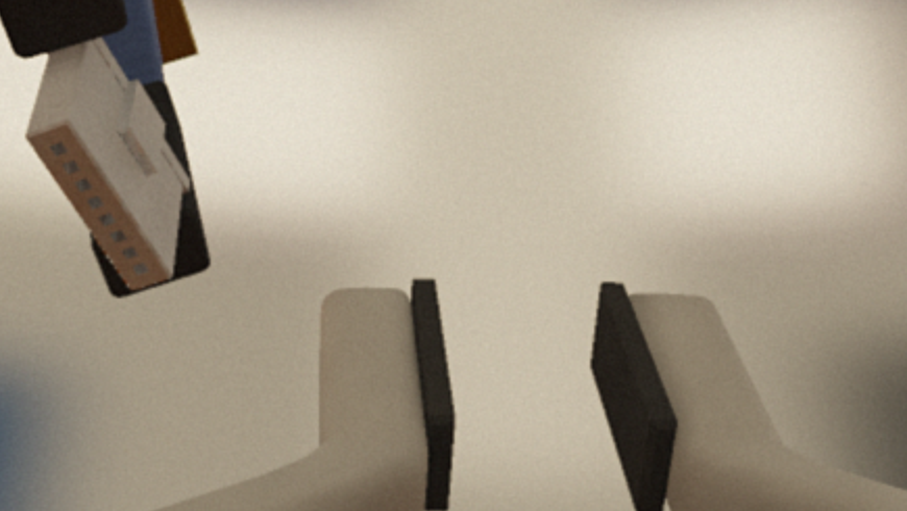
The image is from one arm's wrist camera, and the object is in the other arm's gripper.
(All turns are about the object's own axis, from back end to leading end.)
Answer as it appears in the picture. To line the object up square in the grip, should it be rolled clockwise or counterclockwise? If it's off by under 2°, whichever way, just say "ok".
clockwise
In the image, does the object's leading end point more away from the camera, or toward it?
toward
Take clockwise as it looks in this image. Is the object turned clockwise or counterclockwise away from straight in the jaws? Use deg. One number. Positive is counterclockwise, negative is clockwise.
10
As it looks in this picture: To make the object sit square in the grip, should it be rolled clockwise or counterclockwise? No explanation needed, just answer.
clockwise
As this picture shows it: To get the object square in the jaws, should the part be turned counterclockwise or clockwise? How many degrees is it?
clockwise, 10°
